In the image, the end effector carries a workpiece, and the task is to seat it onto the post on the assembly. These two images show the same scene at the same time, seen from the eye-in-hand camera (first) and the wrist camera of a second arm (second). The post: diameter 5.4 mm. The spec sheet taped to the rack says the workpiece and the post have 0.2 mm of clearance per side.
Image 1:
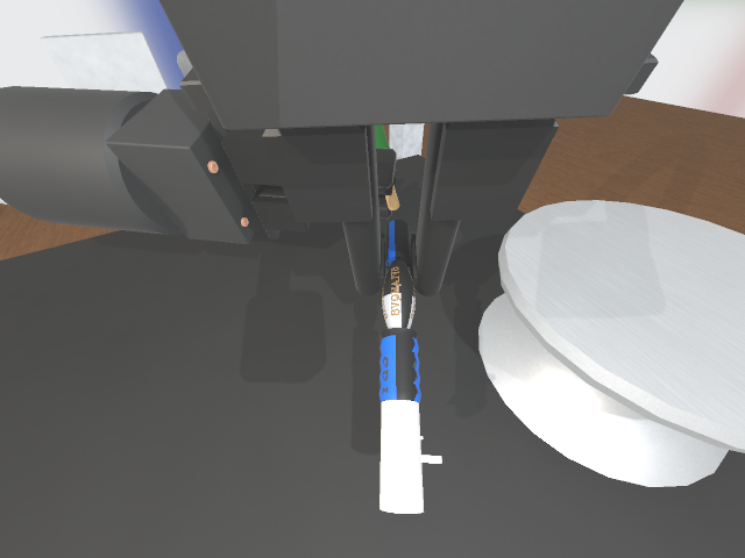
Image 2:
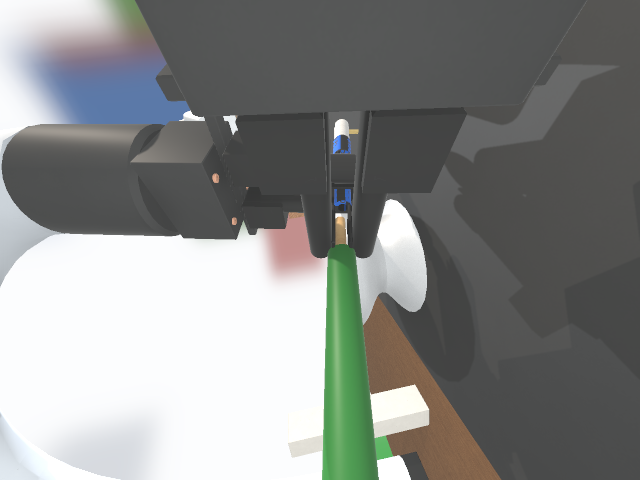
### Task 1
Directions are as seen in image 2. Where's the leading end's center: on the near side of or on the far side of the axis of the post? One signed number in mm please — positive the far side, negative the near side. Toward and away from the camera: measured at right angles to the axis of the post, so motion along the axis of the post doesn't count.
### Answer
-0.5
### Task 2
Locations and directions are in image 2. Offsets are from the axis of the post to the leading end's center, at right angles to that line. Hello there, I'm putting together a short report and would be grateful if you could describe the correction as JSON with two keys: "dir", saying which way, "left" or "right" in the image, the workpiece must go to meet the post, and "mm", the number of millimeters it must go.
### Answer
{"dir": "left", "mm": 1.7}
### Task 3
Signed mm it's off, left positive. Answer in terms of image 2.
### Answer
-1.7 mm
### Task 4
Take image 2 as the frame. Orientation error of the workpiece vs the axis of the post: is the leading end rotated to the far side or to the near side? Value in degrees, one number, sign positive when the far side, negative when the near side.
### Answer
11
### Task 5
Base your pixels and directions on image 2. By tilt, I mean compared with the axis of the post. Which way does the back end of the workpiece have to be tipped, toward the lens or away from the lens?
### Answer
Away from the lens
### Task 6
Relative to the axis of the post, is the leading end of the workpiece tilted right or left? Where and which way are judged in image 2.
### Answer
Left
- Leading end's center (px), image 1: (397, 227)
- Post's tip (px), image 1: (393, 206)
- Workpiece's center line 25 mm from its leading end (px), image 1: (398, 274)
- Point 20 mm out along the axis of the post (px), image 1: (402, 238)
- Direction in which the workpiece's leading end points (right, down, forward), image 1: [0.04, -0.85, 0.53]
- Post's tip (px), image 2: (340, 220)
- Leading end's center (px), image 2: (342, 207)
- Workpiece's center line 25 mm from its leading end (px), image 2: (342, 180)
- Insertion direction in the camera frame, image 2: [-0.04, 0.64, -0.76]
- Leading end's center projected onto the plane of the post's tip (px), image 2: (343, 219)
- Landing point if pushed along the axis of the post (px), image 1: (392, 209)
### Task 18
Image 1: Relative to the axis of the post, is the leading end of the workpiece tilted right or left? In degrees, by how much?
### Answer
Right, 11°
